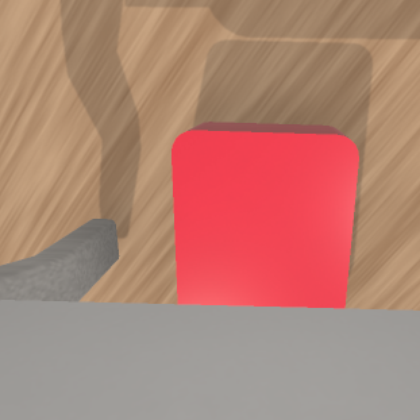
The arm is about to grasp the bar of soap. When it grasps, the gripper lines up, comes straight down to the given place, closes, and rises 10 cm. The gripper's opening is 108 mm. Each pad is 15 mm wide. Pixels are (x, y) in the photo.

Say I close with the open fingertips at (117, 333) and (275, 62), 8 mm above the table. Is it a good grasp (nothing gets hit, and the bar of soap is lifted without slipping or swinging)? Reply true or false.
false
